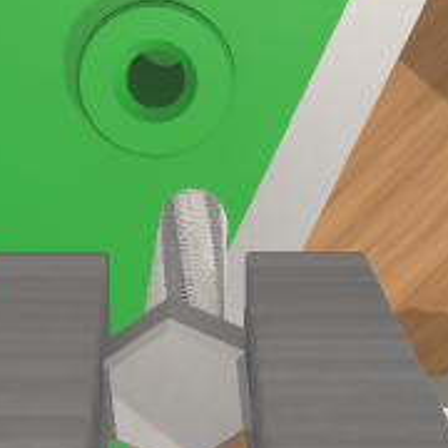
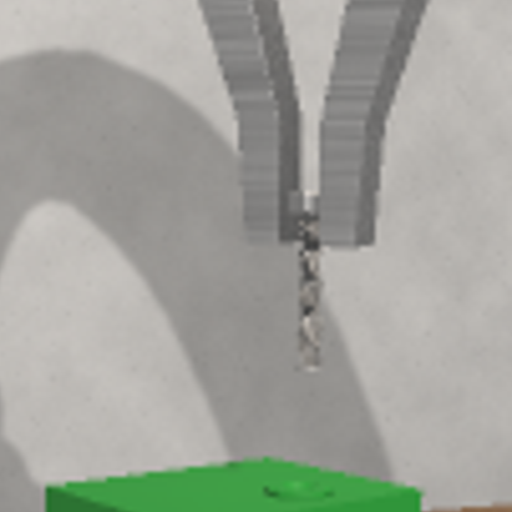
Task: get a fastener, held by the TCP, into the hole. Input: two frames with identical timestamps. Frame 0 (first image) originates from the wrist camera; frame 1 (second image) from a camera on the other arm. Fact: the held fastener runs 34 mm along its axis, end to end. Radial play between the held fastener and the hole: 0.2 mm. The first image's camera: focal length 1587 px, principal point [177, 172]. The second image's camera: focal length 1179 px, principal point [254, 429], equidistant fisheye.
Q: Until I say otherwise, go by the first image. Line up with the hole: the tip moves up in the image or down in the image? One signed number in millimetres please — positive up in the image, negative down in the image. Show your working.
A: Tip at [193, 219], hole at [154, 81]
Gap along the axis ≈ 24.1 mm
Pushed straight in, it lands at [201, 142]
Its miss has a component of 60.2 px down in the image
Scale that way ≈ 11.07 px/mm
Offset = 60.2 / 11.07 = 5.4 mm
Answer: 5.4
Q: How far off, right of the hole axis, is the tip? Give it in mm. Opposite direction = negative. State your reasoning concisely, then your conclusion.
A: Tip at [193, 219], hole at [154, 81]
Gap along the axis ≈ 24.1 mm
Pushed straight in, it lands at [201, 142]
Its miss has a component of 46.7 px right
Scale that way ≈ 11.33 px/mm
Offset = 46.7 / 11.33 = 4.1 mm
Answer: 4.1
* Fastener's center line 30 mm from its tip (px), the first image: [178, 373]
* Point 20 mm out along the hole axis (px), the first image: [141, 134]
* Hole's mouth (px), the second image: [299, 485]
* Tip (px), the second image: [309, 369]
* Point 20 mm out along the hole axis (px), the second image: [301, 386]
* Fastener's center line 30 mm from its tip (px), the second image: [311, 212]
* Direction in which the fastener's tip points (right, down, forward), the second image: [-0.01, 0.99, 0.14]
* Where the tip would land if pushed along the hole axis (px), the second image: [307, 492]
